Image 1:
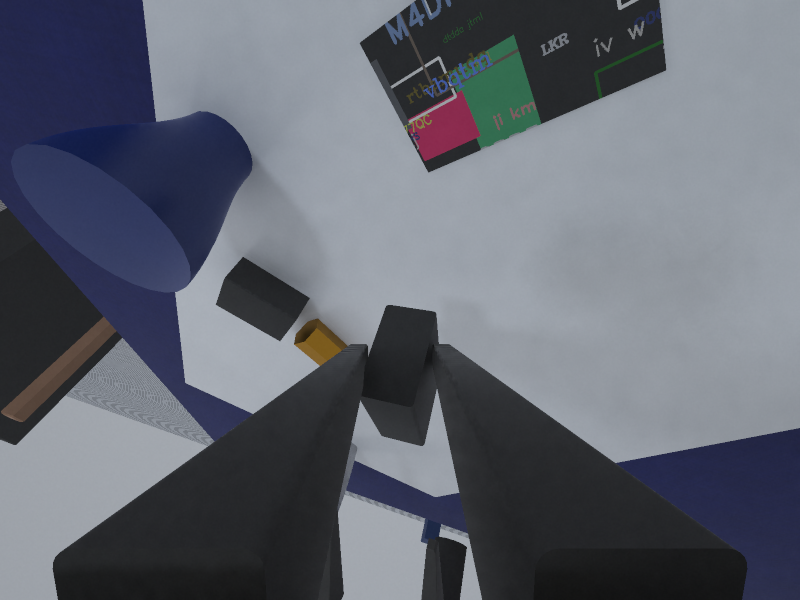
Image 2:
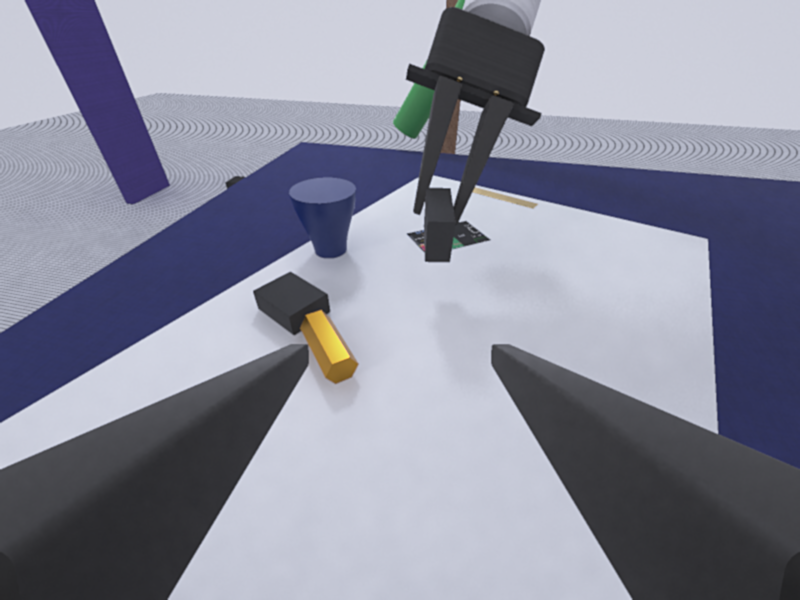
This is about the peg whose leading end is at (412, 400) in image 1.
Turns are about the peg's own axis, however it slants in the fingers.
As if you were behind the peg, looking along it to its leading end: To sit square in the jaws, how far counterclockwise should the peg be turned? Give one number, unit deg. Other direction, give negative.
15
